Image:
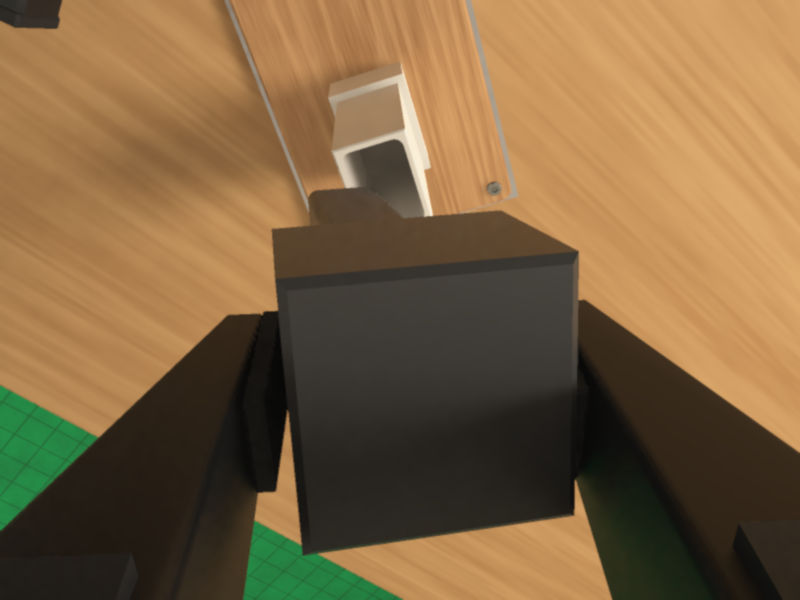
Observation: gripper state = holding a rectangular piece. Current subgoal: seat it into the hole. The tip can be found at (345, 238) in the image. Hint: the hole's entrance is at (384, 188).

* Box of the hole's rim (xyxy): [339, 136, 427, 236]
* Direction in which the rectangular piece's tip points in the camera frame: [-0.17, -0.27, 0.95]
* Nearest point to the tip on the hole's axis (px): (386, 228)

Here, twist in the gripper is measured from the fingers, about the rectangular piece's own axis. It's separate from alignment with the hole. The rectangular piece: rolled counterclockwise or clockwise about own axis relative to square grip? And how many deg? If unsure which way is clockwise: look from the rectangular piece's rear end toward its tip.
Counterclockwise, 1°

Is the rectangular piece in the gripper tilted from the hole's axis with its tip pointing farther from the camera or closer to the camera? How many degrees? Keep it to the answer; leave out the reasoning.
Farther, 14°

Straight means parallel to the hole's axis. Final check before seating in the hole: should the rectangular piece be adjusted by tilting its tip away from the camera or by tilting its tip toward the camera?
It should be adjusted by tilting its tip 14° toward the camera.

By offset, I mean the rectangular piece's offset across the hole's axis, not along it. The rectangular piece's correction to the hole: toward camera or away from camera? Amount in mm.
Toward camera, 2.4 mm.

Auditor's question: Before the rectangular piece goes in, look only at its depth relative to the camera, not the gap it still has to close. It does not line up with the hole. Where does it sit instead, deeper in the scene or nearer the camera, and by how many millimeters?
Deeper in the scene, 2.4 mm

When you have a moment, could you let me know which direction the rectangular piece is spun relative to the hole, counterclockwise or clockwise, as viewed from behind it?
Clockwise
